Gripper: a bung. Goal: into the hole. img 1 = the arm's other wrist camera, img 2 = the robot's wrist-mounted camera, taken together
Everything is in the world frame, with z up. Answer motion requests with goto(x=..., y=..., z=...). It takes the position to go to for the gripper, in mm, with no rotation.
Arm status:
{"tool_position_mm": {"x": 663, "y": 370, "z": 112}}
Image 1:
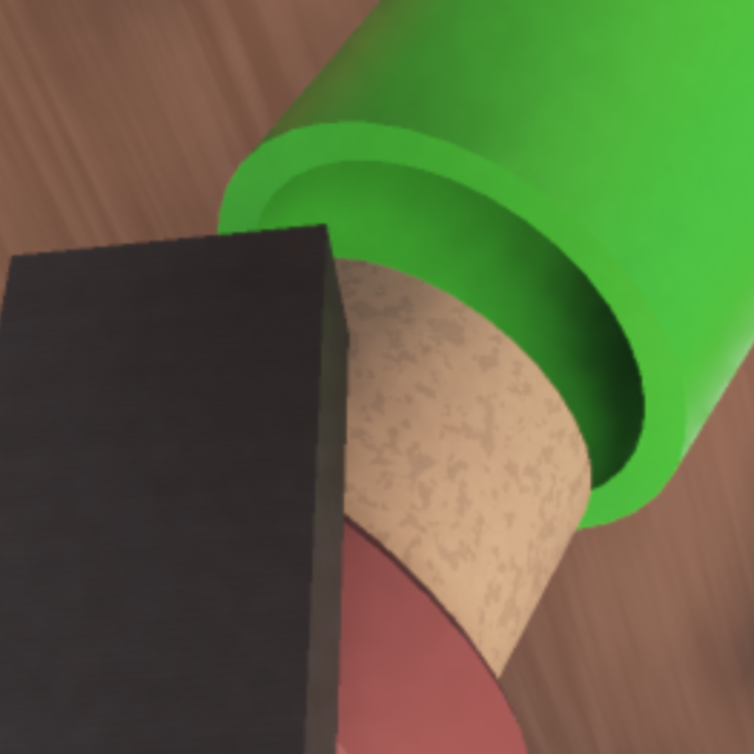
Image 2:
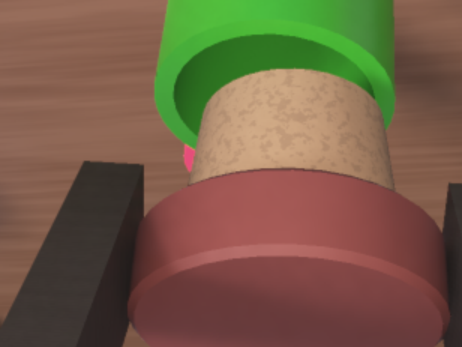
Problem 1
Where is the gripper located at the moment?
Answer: {"x": 663, "y": 370, "z": 112}
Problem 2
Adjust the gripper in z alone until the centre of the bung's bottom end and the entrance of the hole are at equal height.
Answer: goto(x=663, y=370, z=108)
